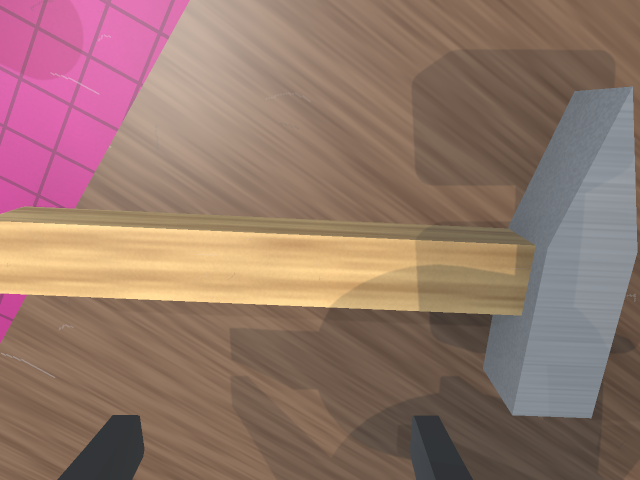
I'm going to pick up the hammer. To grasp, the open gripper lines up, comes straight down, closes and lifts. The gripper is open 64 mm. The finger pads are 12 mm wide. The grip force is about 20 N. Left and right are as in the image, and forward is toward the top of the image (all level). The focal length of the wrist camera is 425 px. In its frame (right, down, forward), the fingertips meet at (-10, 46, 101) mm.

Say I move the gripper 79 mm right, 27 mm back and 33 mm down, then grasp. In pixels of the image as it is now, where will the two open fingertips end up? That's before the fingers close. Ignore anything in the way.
(432, 426) and (625, 426)

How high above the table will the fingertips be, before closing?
14 mm

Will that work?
No

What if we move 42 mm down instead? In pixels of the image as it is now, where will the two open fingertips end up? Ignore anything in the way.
(193, 340) and (384, 340)
